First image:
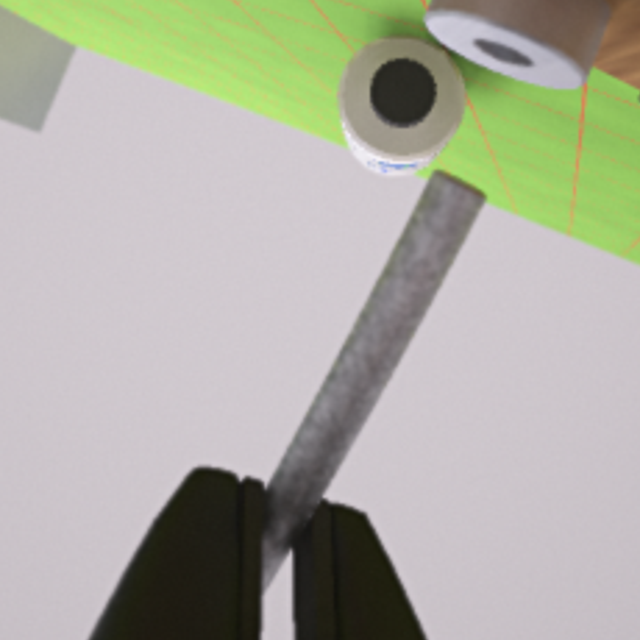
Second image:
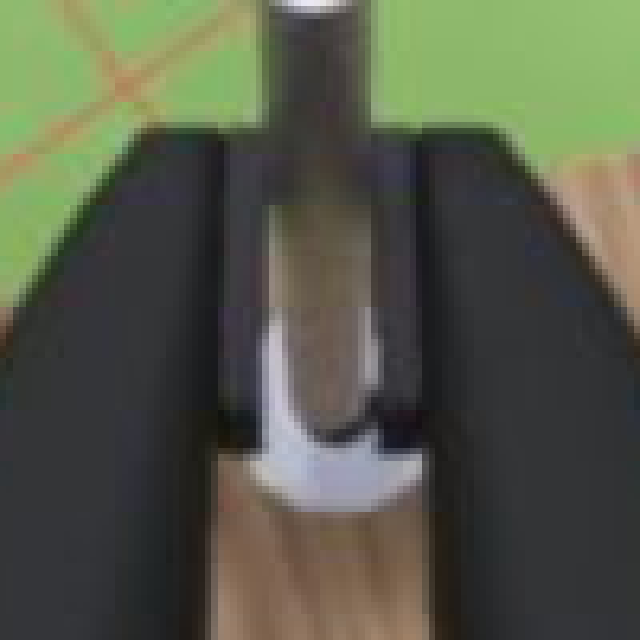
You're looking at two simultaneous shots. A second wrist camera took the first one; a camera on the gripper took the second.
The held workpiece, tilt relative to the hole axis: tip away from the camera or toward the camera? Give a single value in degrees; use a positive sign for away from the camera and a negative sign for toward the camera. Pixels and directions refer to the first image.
-10
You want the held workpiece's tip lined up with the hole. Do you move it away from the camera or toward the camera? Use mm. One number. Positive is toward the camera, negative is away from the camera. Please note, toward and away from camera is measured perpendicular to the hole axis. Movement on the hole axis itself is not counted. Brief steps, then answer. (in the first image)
Tip at [461, 181], hole at [503, 54]
Gap along the axis ≈ 13.0 mm
Pushed straight in, it lands at [510, 57]
Its miss has a component of 0.6 px away from the camera
Scale that way ≈ 2.54 px/mm
Offset = 0.6 / 2.54 = 0.2 mm
Answer: 0.2
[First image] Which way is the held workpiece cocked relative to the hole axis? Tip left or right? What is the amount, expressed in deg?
Right, 5°
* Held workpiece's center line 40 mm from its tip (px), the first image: [282, 513]
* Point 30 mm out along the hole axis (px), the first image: [385, 343]
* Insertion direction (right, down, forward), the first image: [0.39, -0.92, 0.00]
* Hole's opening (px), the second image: [337, 407]
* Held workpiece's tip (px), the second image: [326, 394]
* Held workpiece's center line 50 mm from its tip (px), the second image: [318, 123]
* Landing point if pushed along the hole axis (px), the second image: [327, 409]
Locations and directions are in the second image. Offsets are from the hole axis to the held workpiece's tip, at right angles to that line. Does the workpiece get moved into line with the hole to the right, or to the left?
right
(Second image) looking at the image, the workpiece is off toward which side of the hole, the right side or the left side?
the left side
